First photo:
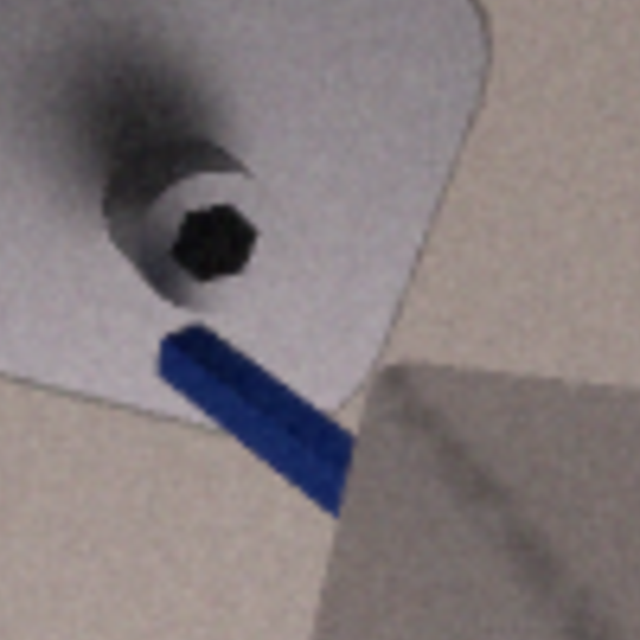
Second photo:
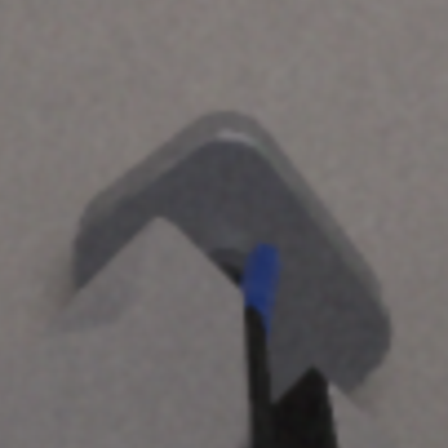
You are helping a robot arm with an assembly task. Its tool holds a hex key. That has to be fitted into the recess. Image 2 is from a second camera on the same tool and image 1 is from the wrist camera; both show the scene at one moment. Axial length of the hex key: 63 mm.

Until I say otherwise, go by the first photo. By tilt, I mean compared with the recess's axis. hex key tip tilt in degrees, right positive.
-7
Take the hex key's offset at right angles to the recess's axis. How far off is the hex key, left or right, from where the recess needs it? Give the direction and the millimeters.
1.2 mm left
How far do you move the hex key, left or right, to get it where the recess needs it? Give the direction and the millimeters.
1.2 mm right
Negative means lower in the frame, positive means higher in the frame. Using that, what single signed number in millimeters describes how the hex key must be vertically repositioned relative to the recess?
+4.5 mm
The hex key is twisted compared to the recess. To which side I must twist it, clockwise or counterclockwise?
Clockwise
